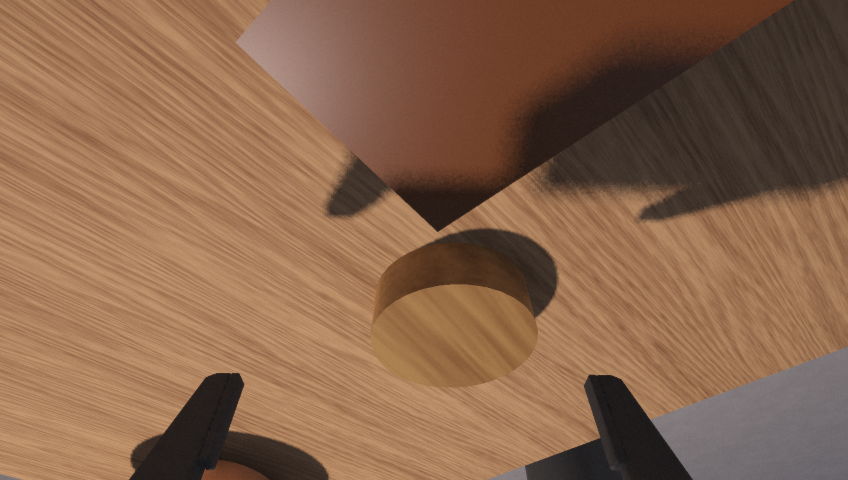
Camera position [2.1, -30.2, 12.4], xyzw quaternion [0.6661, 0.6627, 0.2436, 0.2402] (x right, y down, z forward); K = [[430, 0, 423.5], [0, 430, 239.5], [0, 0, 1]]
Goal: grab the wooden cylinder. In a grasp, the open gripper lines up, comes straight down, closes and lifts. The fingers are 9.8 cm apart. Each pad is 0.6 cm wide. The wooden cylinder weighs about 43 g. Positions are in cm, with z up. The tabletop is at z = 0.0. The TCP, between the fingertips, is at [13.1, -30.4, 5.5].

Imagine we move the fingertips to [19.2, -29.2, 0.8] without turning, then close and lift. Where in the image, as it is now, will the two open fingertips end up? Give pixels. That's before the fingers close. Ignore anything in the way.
[337, 360] and [549, 361]

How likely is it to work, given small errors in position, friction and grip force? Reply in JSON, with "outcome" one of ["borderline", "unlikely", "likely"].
{"outcome": "unlikely"}
